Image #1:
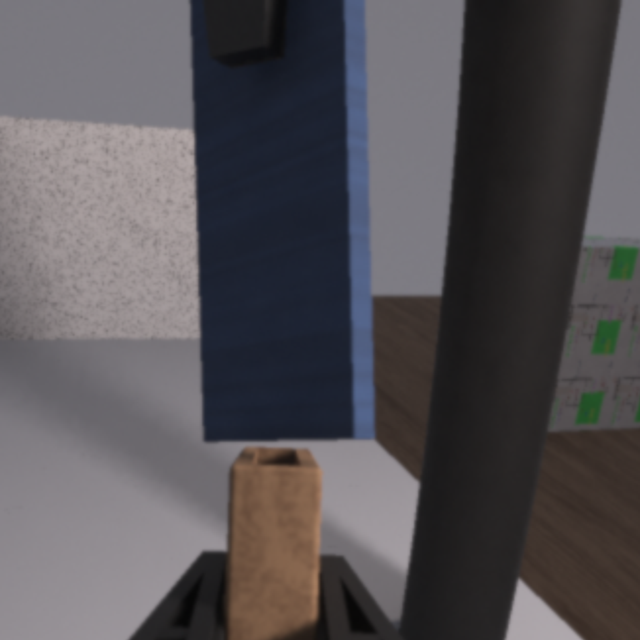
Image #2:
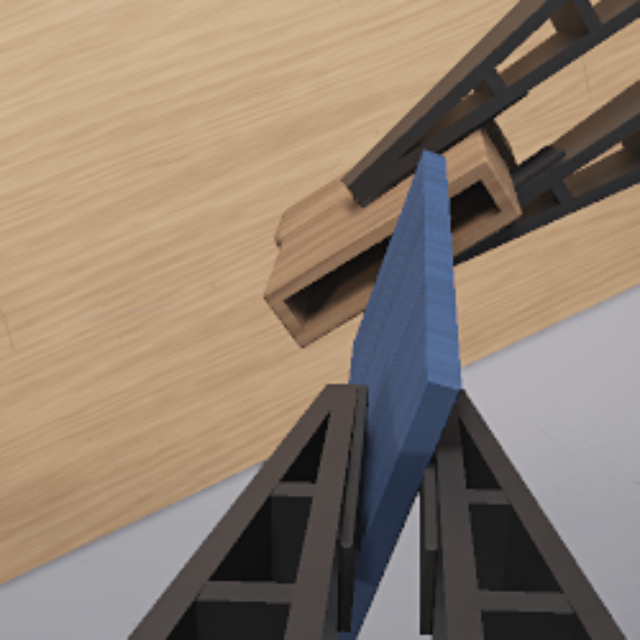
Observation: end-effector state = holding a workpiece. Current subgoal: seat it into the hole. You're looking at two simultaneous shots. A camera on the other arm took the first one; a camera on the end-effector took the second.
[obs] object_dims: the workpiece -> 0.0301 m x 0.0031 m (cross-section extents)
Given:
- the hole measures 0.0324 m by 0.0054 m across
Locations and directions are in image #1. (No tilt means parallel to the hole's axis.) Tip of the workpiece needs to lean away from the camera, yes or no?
Yes
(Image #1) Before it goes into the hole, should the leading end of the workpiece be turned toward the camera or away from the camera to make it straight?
away
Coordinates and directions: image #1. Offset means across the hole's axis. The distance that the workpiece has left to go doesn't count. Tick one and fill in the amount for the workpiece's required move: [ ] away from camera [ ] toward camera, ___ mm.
Away from camera, 1.4 mm
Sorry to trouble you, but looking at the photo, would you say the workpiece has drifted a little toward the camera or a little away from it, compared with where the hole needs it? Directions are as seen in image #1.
toward
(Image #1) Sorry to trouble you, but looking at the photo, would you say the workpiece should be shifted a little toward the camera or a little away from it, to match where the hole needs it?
away
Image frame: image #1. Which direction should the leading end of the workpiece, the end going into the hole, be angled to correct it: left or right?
left
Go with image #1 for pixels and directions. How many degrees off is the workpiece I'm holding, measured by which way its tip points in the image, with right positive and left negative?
3.6°
